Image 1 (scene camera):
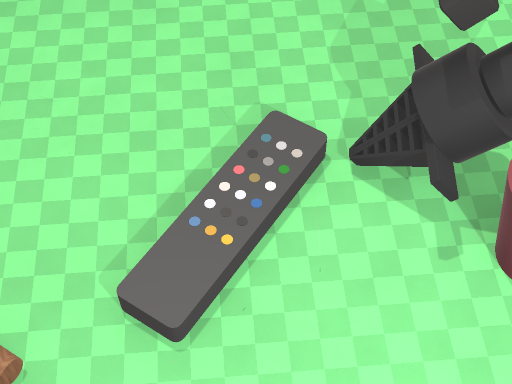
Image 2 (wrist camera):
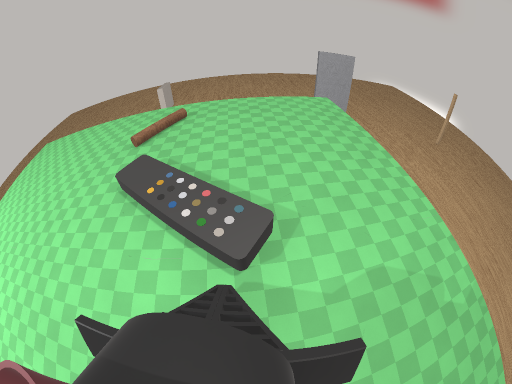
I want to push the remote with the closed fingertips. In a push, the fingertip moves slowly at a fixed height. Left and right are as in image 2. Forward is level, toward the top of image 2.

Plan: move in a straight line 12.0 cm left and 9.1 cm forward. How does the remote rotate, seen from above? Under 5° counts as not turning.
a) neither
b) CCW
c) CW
a

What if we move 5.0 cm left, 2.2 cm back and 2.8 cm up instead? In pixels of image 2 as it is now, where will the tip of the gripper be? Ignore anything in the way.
(120, 301)
